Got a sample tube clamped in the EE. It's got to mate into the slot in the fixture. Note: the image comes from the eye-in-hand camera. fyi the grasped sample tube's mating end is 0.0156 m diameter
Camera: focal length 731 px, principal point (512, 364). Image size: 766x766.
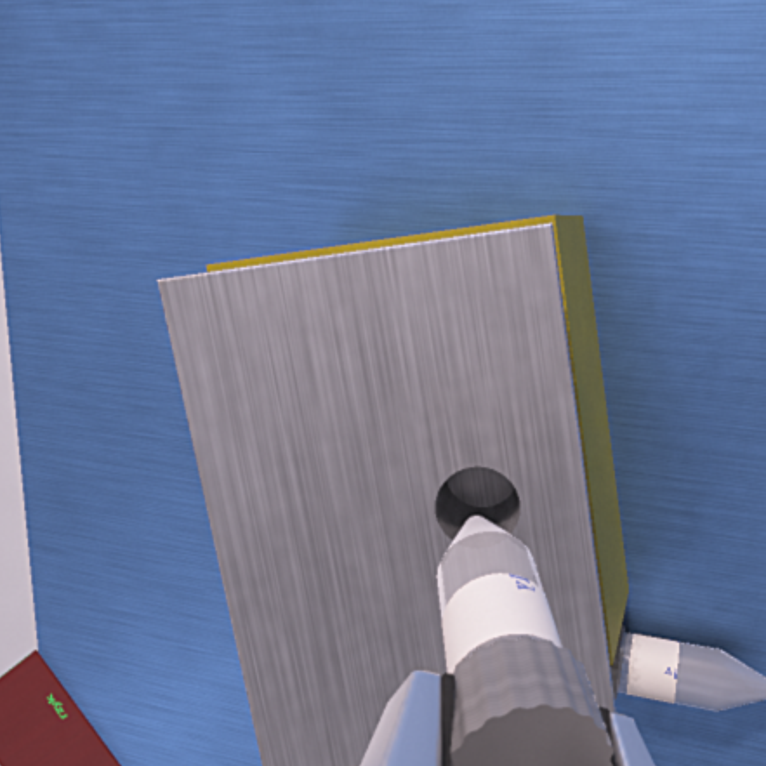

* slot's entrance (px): (477, 507)
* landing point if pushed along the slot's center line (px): (477, 508)
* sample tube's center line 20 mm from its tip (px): (491, 597)
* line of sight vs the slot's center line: 20 degrees

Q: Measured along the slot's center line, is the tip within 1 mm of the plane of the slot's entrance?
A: no

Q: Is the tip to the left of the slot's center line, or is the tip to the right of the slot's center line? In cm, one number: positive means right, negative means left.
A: 0.0
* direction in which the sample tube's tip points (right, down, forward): [-0.16, -0.34, 0.93]
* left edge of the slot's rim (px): (435, 502)

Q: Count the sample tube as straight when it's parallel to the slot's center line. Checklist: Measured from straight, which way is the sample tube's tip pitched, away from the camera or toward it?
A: The tip is pitched 10° toward the camera.

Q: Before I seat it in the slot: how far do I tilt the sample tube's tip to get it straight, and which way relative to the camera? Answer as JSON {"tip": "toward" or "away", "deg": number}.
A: {"tip": "away", "deg": 10}
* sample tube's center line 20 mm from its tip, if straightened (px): (469, 575)

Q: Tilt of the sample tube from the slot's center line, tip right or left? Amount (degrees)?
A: 11 degrees left
